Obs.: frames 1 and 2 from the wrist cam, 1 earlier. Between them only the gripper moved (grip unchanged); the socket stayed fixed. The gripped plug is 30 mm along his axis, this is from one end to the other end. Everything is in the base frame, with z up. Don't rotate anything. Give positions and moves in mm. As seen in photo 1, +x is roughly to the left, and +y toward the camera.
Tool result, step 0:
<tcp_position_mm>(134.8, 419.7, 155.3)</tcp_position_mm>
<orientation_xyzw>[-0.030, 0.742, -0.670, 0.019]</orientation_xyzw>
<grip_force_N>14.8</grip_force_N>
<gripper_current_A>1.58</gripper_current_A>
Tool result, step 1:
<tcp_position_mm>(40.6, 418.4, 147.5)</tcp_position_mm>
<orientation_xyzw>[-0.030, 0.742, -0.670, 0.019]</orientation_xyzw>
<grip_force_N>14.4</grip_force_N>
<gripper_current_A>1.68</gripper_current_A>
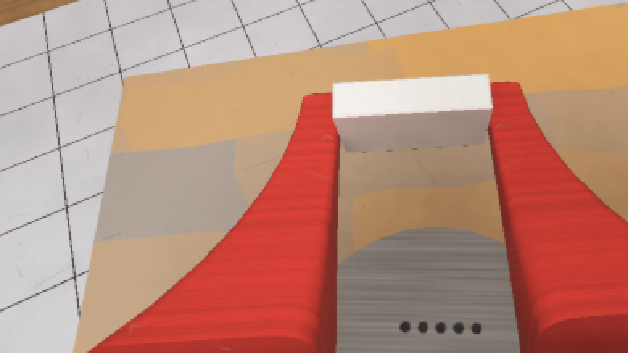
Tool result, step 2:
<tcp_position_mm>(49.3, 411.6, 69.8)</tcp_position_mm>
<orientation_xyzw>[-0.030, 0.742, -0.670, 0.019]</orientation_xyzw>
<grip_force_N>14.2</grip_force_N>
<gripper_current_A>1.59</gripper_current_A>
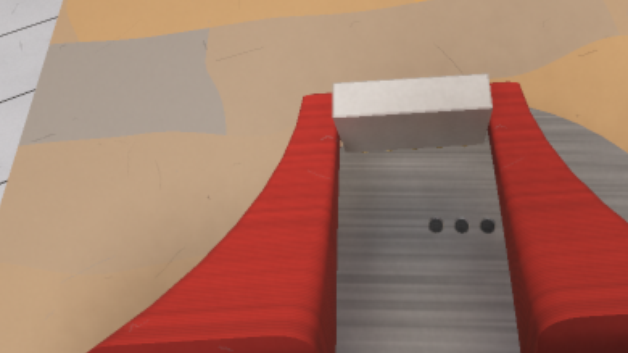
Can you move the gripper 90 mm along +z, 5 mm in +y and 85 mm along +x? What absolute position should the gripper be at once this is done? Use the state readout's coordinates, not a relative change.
(134.3, 416.6, 159.8)
